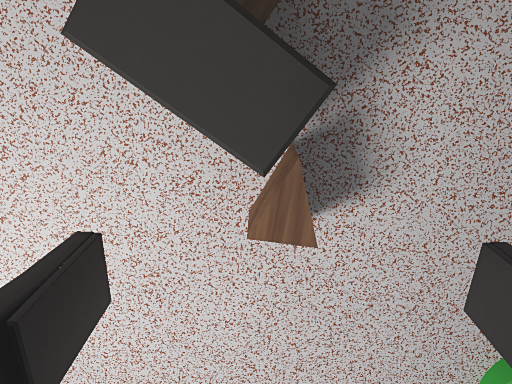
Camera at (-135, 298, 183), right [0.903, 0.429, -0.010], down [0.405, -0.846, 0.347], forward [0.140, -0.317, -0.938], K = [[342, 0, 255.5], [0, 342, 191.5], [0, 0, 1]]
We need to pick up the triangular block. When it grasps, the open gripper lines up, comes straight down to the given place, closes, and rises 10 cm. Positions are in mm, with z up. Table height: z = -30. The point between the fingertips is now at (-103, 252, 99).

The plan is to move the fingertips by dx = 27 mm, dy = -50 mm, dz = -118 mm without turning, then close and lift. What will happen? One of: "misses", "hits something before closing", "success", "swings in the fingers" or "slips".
misses

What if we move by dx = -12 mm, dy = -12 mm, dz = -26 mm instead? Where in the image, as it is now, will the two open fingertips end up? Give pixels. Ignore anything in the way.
(94, 240) and (381, 247)

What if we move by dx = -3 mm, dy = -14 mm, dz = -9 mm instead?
(96, 281) and (420, 290)

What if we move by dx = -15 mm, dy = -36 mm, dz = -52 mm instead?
(100, 254) and (329, 260)

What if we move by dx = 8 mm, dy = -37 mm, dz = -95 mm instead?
(169, 232) and (347, 236)
